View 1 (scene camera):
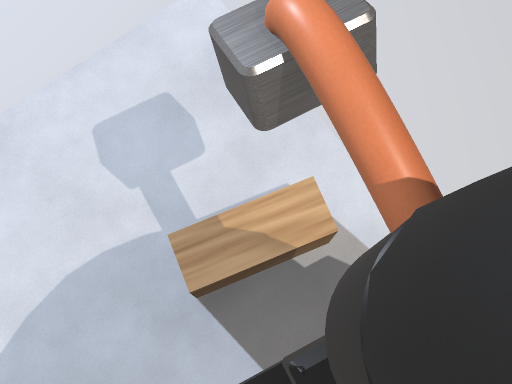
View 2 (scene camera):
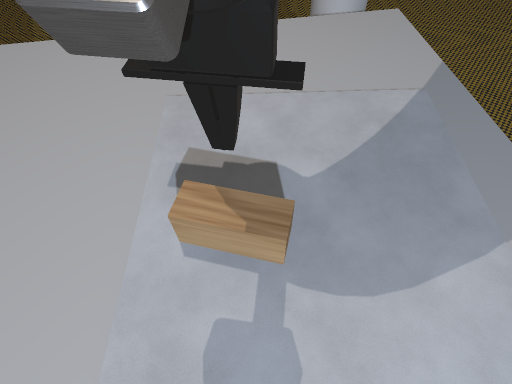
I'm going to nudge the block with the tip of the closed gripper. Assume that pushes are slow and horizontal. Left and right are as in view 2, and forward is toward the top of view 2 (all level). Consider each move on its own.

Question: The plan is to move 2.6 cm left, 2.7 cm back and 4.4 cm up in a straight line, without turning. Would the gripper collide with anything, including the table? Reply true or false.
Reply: false

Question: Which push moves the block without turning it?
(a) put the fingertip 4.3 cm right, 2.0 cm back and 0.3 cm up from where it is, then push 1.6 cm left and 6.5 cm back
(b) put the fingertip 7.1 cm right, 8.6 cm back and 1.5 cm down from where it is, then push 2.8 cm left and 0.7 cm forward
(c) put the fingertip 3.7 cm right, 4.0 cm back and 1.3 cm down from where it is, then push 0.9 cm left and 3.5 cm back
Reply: (b)

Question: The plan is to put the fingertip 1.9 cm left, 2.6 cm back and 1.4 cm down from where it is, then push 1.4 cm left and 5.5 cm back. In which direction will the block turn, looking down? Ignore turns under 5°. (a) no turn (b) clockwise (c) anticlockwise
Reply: c

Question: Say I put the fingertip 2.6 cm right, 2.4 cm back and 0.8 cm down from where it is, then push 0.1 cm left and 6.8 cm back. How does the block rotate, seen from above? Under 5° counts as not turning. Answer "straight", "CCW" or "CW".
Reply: CW

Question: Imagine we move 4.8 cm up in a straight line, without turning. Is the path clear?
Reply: Yes

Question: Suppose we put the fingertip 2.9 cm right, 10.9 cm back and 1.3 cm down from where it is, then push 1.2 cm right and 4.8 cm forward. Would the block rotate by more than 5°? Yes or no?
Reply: Yes
